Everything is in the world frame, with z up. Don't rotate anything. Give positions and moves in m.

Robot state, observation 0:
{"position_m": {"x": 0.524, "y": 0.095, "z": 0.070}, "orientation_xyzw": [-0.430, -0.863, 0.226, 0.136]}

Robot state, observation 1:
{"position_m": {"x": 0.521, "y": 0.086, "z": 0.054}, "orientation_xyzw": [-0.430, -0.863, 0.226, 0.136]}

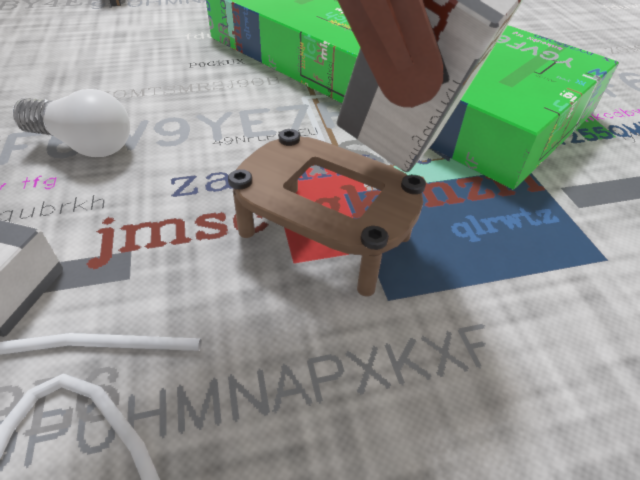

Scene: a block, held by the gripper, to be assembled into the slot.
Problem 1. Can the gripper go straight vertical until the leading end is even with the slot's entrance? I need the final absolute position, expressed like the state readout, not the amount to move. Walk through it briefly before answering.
Now at {"x": 0.521, "y": 0.086, "z": 0.054}
Move by {"x": 0.000, "y": 0.000, "z": -0.012}
x: 0.521 + 0.000 = 0.521
y: 0.086 + 0.000 = 0.086
z: 0.054 - 0.012 = 0.042
Final answer: {"x": 0.521, "y": 0.086, "z": 0.042}
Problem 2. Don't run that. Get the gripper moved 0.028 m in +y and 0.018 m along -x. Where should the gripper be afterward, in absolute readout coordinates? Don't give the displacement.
{"x": 0.503, "y": 0.114, "z": 0.054}
